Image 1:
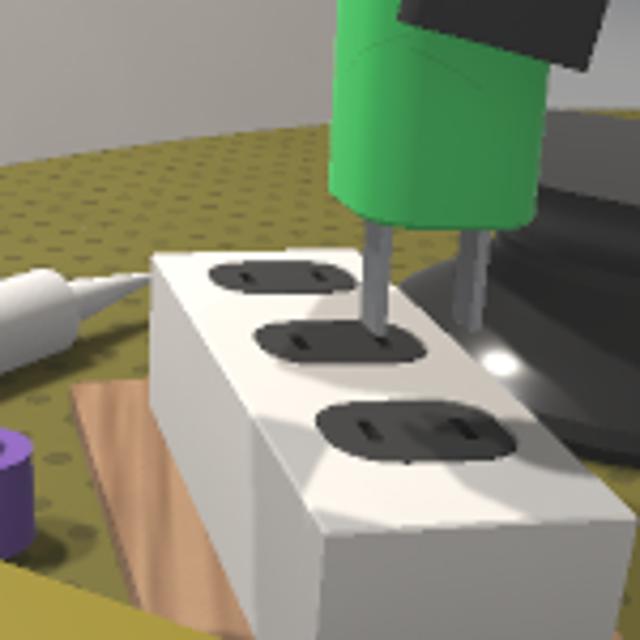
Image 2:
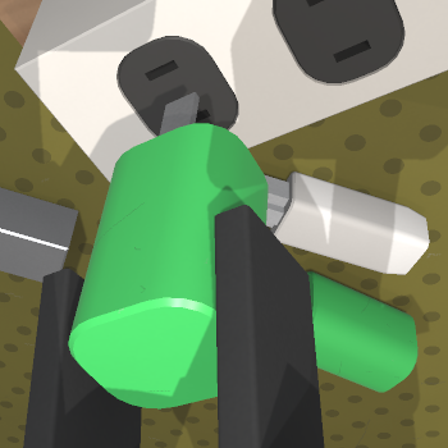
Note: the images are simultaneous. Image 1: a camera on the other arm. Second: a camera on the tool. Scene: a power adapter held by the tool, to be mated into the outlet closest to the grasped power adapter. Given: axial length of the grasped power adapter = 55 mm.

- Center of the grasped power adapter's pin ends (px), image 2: (199,126)
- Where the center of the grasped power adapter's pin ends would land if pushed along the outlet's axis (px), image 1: (410,412)
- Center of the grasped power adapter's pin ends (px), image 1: (419,327)
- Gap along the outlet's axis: 12.0 mm
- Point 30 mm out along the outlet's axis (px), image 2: (161,197)
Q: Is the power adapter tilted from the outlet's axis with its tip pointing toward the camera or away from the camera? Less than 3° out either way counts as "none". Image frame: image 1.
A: none
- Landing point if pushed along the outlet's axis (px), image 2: (205,88)
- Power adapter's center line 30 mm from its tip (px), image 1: (437,99)
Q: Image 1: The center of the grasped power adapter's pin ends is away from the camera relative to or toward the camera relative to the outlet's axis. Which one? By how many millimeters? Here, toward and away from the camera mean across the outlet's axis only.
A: Away, 5.6 mm
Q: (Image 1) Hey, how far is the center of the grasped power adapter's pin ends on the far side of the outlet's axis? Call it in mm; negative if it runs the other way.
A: 5.6
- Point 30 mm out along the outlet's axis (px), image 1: (442,203)
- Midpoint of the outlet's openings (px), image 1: (417,429)
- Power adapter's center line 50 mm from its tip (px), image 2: (166,332)
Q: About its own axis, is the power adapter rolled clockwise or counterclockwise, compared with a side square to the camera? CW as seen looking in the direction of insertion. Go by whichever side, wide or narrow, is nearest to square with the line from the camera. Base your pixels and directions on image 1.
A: Counterclockwise
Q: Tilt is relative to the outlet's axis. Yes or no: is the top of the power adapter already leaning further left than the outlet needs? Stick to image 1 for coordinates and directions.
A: yes
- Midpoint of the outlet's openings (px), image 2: (178,95)
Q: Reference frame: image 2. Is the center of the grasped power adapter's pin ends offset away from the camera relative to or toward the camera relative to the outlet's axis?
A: Toward
